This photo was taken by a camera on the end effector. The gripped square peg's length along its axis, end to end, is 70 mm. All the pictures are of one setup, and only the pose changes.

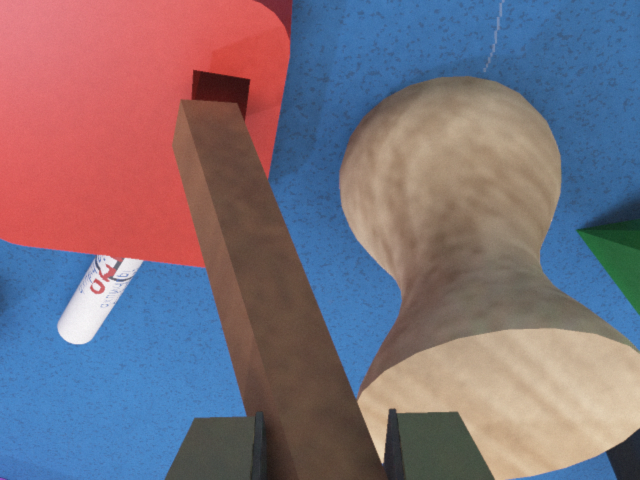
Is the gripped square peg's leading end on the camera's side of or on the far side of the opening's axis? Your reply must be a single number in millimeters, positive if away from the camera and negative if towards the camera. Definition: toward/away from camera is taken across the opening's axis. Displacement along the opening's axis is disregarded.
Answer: 0.8
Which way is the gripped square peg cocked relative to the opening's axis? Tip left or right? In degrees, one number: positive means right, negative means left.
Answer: -18
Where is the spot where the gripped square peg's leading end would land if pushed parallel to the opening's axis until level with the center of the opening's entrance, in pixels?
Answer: (208, 100)
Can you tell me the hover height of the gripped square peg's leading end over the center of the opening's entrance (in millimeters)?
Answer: 6.6 mm

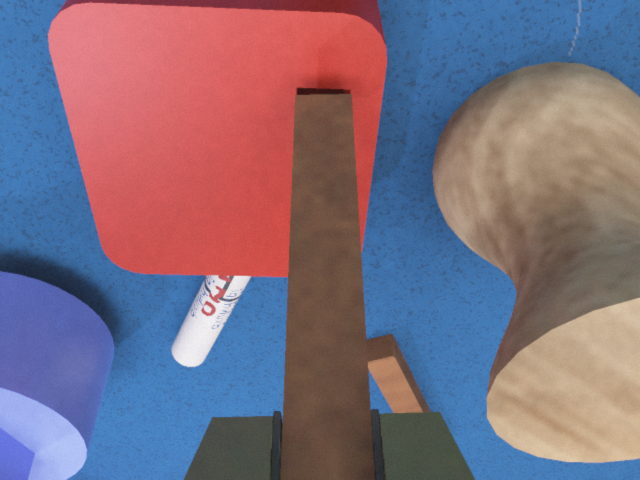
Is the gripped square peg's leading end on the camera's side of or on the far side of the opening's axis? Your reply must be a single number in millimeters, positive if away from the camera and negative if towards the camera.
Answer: -3.9
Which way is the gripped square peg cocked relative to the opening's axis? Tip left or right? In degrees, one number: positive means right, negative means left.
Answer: 1
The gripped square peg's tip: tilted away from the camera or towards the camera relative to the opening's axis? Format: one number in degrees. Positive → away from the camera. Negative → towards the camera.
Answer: -5
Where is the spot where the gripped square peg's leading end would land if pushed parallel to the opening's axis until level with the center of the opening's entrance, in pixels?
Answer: (323, 92)
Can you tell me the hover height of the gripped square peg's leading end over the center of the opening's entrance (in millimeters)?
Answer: 7.2 mm
